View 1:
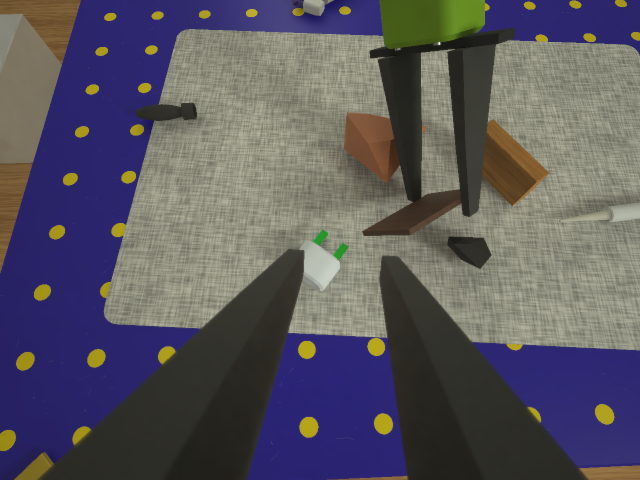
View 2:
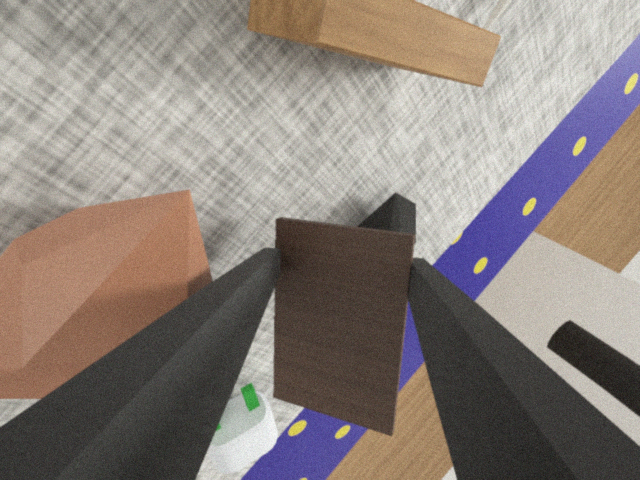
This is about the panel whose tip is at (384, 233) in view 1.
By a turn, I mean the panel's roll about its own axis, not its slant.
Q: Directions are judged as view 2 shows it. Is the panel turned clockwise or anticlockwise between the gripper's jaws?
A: clockwise
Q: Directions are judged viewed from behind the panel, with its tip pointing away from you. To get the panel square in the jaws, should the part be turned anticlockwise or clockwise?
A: anticlockwise
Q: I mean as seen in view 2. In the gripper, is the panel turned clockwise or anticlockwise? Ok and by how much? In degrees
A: clockwise, 18°
